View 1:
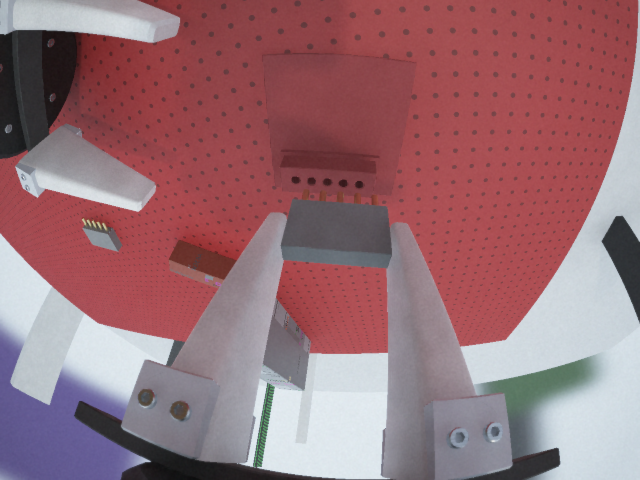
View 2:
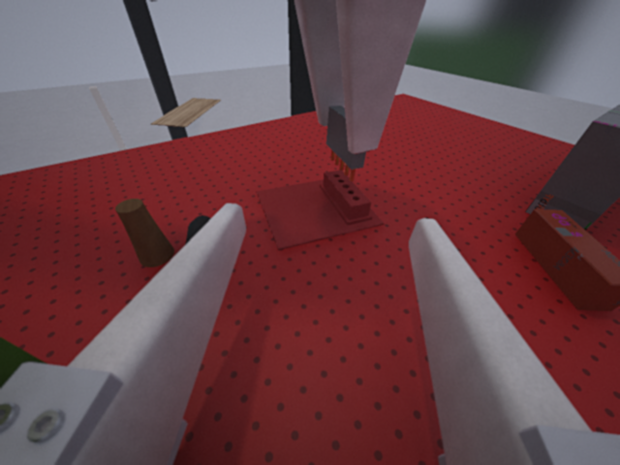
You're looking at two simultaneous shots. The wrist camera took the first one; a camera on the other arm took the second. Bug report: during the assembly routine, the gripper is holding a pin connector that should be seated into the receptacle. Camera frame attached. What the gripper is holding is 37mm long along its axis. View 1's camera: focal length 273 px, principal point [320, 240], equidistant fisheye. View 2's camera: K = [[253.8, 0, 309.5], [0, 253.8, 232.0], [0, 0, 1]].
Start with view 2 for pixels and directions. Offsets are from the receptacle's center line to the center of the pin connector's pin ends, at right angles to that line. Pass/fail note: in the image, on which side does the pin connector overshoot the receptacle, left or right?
Left
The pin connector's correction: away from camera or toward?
Toward the camera.
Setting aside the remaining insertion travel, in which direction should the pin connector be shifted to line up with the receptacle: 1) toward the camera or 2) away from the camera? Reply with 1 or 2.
1
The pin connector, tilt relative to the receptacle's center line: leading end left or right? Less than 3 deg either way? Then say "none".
none
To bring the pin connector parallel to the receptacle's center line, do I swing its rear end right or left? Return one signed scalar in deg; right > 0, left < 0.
-1
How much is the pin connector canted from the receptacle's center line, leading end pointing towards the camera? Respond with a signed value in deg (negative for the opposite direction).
1
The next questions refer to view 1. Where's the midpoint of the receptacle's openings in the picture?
[327, 182]
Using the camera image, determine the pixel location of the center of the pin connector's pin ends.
[340, 193]
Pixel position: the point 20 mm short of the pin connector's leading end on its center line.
[338, 224]
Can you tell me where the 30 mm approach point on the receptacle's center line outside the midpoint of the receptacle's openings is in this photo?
[321, 224]
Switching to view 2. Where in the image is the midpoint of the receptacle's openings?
[345, 186]
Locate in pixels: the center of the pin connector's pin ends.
[341, 169]
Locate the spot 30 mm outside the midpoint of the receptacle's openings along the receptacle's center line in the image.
[351, 146]
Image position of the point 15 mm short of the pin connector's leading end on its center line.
[344, 149]
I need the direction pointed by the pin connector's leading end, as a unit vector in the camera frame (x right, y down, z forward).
[-0.04, 0.75, 0.67]
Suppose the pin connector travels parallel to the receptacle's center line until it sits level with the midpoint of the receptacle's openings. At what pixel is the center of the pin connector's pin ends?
[340, 181]
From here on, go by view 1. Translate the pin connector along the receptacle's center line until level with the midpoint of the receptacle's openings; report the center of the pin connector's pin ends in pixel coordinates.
[341, 181]
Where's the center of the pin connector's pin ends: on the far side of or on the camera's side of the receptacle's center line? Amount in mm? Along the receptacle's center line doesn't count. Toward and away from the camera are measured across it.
2 mm to the camera's side
